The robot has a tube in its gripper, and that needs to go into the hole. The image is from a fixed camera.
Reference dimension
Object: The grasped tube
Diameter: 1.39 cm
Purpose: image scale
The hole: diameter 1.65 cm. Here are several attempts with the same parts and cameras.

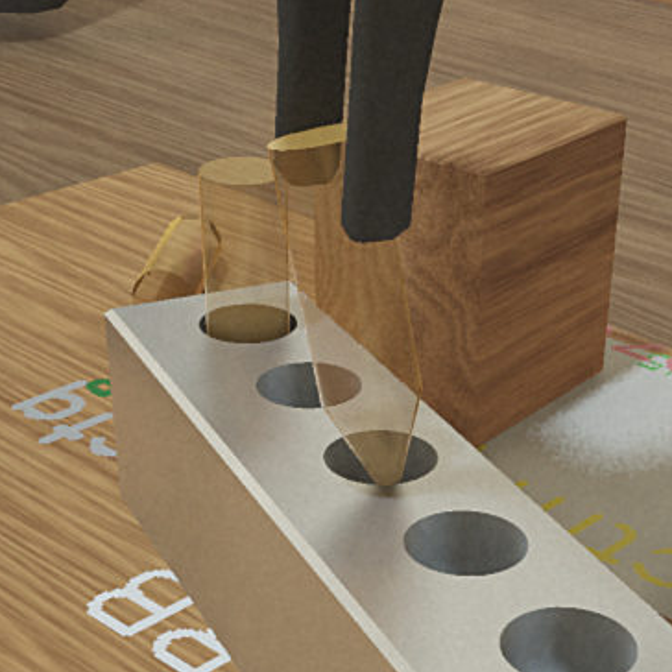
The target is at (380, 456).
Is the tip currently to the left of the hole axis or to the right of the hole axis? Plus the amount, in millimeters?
1 mm right

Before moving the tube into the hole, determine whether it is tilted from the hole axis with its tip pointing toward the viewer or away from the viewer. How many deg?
7° toward

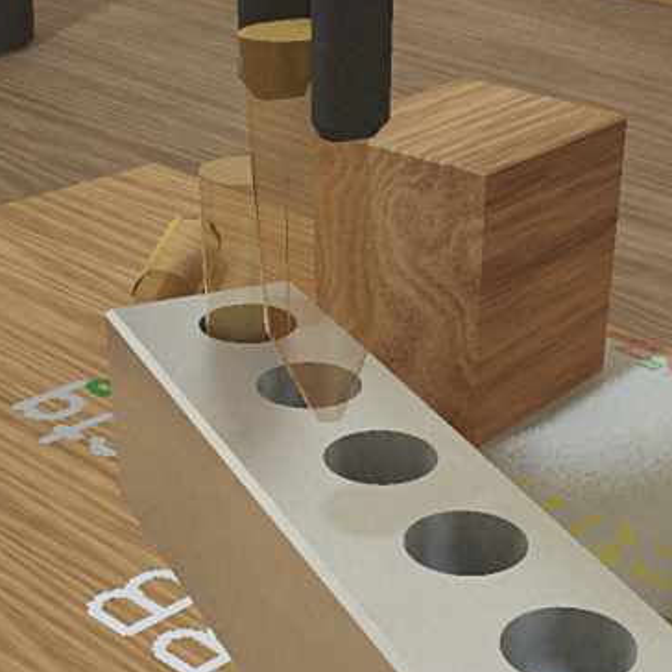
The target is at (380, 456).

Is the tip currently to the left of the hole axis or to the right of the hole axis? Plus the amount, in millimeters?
7 mm left

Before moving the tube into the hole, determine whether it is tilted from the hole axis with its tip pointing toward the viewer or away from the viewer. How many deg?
4° toward

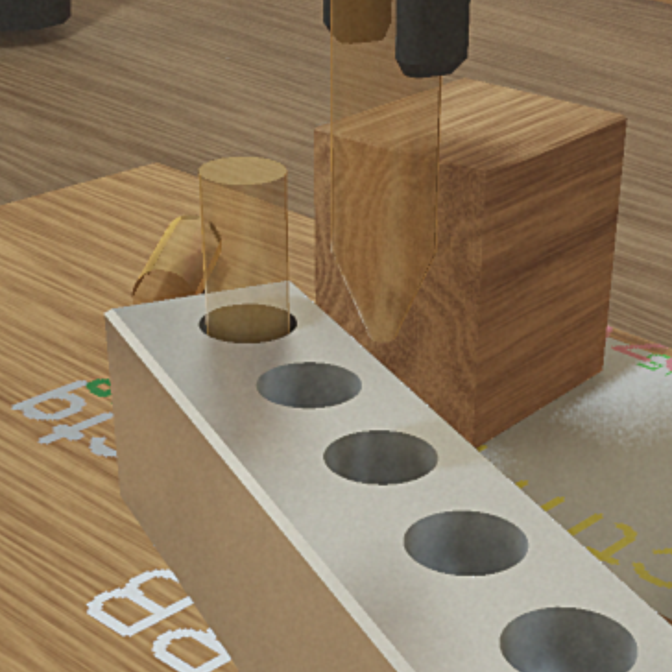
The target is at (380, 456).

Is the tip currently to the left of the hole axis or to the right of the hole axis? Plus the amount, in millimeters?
0 mm

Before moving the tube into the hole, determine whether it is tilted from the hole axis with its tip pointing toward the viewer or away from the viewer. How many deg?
0°

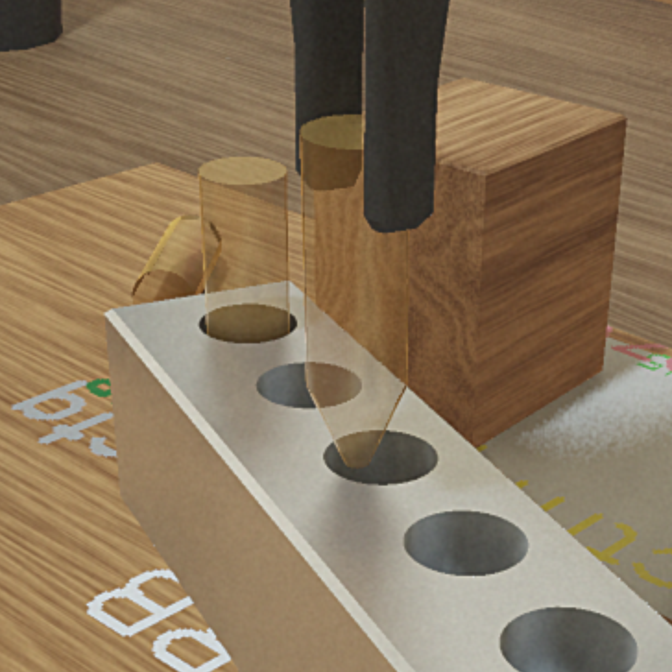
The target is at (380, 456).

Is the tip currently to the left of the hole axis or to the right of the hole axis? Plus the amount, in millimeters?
3 mm left

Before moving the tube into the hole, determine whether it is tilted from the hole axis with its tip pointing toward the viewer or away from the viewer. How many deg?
1° away

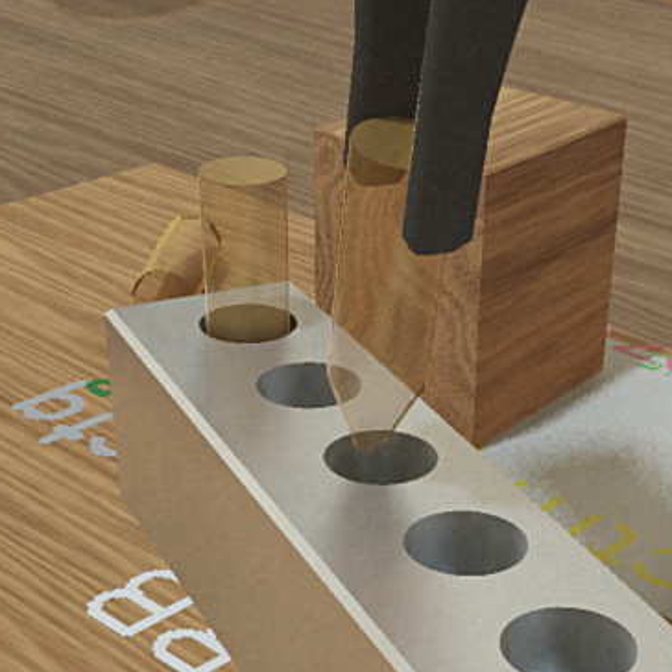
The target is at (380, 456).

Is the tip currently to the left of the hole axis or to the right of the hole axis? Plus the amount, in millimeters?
2 mm left

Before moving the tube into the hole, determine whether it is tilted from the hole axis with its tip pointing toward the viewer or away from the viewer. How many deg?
9° away

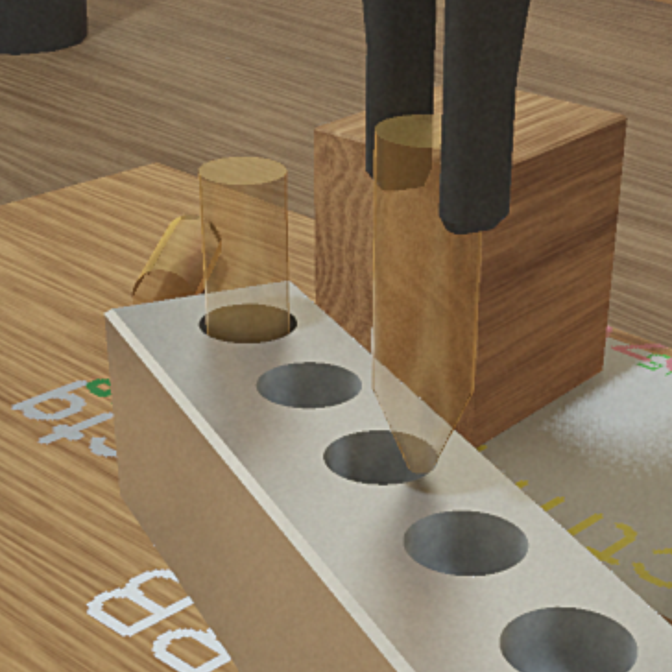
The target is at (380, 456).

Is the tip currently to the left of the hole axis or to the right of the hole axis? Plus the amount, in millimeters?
6 mm right

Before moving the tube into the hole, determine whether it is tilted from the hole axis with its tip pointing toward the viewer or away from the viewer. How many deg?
0°

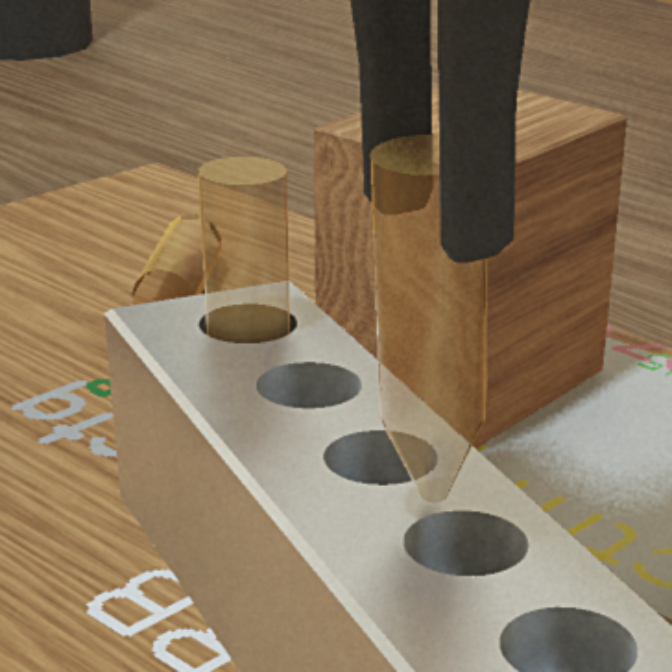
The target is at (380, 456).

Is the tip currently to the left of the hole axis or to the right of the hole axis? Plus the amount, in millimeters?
8 mm right

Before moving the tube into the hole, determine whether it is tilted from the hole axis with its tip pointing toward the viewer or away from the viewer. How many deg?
2° away

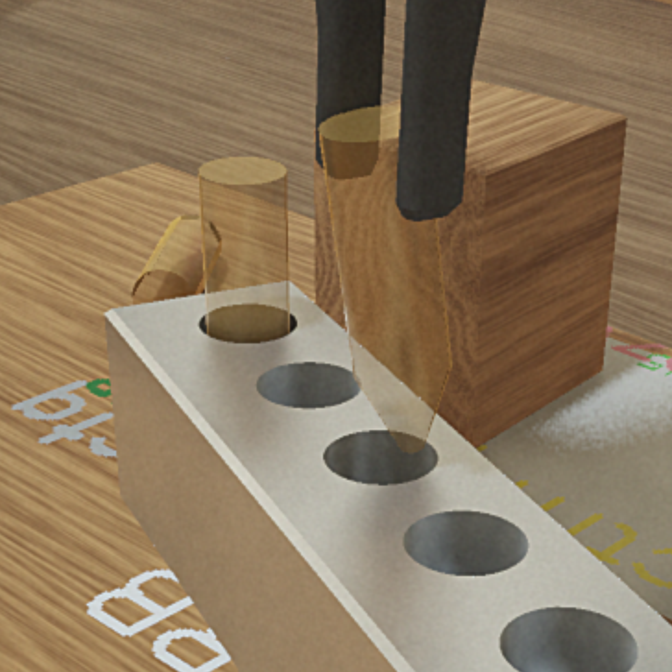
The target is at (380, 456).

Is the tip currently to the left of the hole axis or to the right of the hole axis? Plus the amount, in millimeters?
4 mm right

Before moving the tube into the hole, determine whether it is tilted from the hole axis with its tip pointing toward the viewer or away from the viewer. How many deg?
1° away
